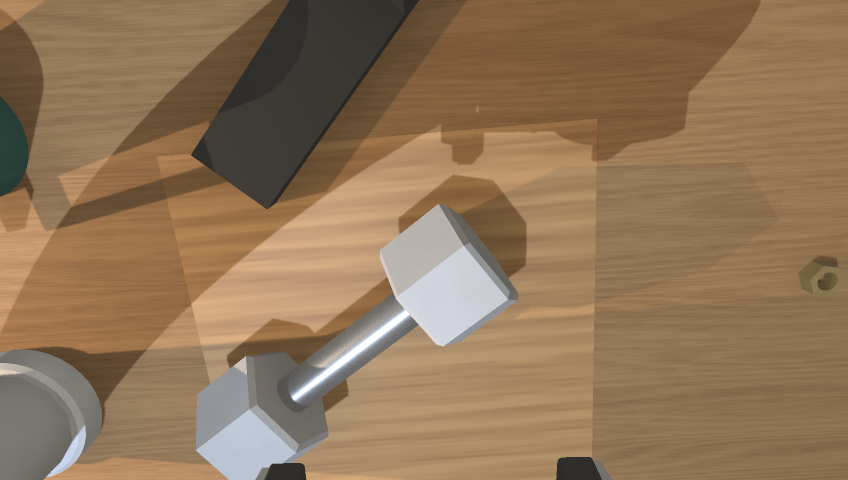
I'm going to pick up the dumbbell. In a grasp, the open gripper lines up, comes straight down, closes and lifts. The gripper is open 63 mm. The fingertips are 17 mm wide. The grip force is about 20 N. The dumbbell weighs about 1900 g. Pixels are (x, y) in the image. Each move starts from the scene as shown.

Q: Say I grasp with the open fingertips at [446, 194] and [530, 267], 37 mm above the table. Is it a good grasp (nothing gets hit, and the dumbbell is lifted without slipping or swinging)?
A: No.

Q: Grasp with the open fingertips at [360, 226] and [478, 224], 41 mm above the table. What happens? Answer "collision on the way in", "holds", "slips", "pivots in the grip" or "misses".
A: slips

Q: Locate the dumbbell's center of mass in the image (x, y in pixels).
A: [352, 348]
